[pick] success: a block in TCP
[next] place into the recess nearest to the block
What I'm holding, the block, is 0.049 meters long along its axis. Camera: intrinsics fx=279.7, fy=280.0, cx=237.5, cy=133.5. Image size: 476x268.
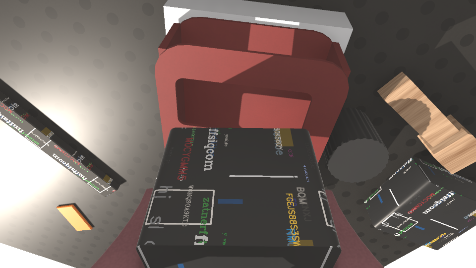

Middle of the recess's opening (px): [241, 110]
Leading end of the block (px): [239, 149]
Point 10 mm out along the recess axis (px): [239, 125]
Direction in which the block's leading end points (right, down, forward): [0.01, -0.67, 0.75]
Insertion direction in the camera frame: [0.08, -0.68, 0.73]
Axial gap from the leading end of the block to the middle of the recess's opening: 14.0 mm
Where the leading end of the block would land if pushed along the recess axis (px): [241, 128]
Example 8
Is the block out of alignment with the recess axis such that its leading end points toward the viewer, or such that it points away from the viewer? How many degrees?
Away, 2 degrees
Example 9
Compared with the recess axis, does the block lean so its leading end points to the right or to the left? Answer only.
Left
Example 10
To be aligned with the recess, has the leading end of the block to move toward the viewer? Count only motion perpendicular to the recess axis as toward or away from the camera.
Yes
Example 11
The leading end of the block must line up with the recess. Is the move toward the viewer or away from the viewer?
Toward
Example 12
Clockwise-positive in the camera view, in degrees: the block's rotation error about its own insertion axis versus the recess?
-5°
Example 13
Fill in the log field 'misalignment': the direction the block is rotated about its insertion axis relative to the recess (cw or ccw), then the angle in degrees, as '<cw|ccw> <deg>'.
ccw 5
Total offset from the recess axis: 10.5 mm
